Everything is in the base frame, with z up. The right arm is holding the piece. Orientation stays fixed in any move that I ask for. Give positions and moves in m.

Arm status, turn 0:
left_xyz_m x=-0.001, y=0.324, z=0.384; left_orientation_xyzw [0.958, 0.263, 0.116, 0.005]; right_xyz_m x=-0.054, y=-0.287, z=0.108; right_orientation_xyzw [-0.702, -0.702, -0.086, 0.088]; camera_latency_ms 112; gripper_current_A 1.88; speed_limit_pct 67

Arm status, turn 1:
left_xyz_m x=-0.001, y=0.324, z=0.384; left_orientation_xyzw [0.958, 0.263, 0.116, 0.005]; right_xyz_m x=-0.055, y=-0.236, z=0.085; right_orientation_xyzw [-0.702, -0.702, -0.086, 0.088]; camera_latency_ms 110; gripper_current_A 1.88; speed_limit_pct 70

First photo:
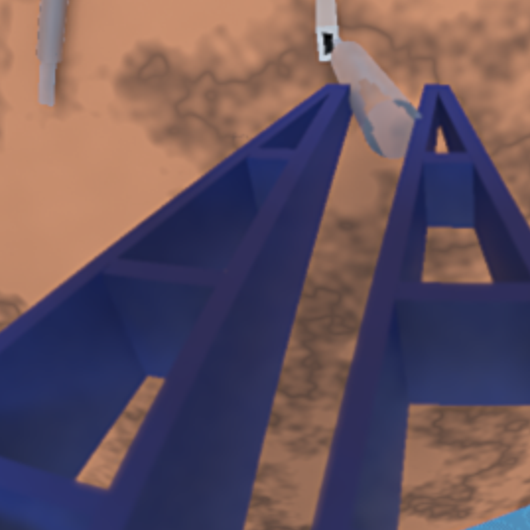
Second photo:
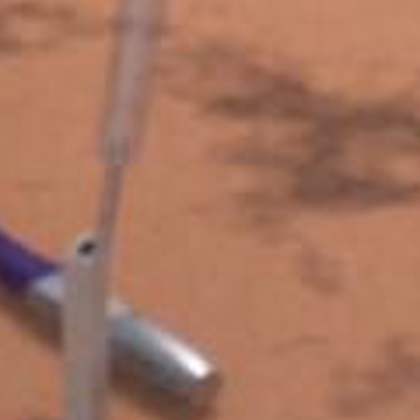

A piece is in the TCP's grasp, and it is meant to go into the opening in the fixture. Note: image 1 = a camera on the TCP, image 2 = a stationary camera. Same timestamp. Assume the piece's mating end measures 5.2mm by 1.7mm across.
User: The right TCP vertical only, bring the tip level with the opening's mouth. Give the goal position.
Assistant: x=-0.055, y=-0.236, z=0.084

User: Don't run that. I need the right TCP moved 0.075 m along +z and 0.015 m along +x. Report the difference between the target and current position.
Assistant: x=0.015, y=0.000, z=0.075
